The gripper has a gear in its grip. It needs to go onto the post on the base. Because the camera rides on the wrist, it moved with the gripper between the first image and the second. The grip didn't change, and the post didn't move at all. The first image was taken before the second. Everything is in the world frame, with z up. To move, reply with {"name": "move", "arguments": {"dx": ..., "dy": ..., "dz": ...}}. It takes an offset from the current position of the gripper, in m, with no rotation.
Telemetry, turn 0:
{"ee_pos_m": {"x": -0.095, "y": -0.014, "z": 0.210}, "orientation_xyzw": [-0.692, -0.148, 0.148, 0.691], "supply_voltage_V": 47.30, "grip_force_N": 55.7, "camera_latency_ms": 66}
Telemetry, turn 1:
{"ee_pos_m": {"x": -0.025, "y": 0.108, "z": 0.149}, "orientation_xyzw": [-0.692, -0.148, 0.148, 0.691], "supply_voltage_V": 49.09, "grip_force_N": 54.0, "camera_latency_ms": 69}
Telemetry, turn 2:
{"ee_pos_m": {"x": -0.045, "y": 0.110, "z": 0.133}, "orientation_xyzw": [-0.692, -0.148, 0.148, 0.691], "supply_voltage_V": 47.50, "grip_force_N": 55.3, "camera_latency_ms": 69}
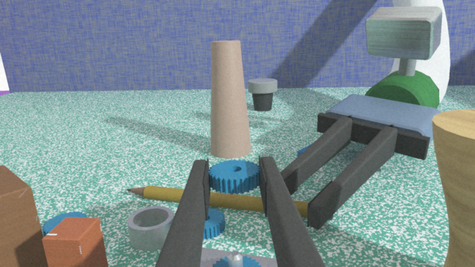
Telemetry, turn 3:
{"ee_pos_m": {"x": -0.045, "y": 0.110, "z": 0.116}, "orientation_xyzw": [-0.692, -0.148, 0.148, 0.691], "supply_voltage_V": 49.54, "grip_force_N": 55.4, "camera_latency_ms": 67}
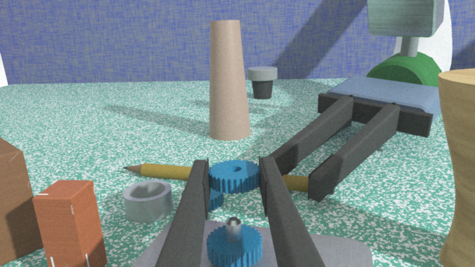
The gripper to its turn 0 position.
{"name": "move", "arguments": {"dx": -0.050, "dy": -0.124, "dz": 0.094}}
